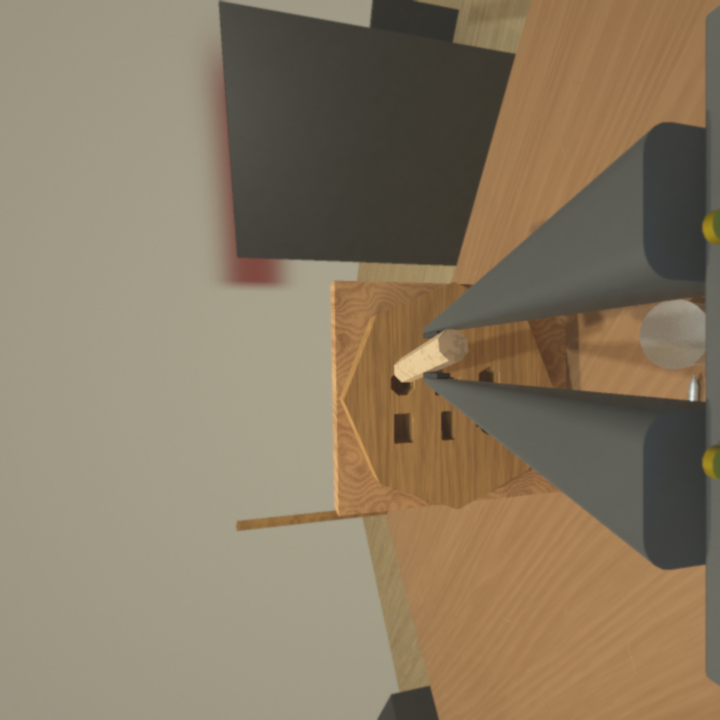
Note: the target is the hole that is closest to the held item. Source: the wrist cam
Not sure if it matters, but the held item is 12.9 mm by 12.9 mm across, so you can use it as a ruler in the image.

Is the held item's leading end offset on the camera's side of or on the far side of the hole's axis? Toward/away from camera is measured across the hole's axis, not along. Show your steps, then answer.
Tip at (405, 370), hole at (402, 382)
Gap along the axis ≈ 10.0 mm
Pushed straight in, it lands at (399, 369)
Its miss has a component of 4.8 px towards the camera
Scale that way ≈ 1.66 px/mm
Offset = 4.8 / 1.66 = 2.9 mm
Answer: Camera's side
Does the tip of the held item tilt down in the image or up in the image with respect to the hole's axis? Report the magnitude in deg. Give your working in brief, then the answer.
Tip at (405, 370)
50 mm back along its center line: (445, 349)
If it were straight, that would be at (446, 373)
The difference has a component of 23.8 px up in the image
At about 2.37 px/mm, that's 23.8 / 2.37 = 10.0 mm
Its rear end leans asin(10.0 / 50) = 12° that way, so its tip points down in the image
Answer: 12° down
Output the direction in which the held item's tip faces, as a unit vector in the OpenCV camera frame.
[-0.22, 0.20, 0.95]
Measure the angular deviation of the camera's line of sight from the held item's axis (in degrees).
22
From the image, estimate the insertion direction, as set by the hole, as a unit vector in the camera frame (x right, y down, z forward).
[-0.22, 0.00, 0.98]
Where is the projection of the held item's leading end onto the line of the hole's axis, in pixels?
(409, 383)
